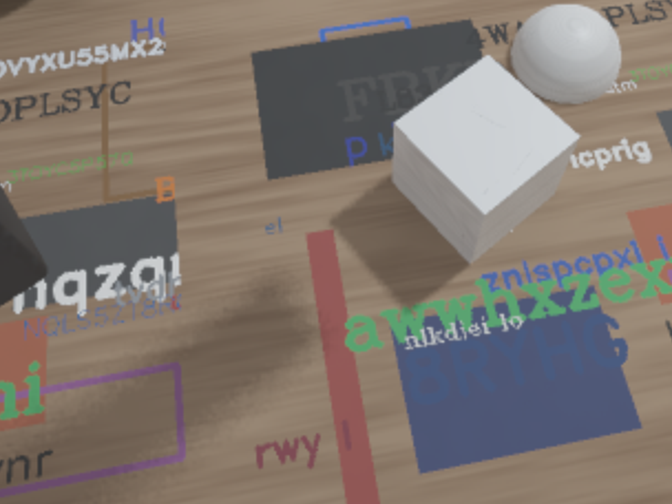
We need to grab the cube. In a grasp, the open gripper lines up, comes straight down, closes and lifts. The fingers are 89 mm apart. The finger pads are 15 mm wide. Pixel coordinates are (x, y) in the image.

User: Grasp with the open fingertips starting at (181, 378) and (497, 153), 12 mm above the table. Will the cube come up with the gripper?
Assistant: No.
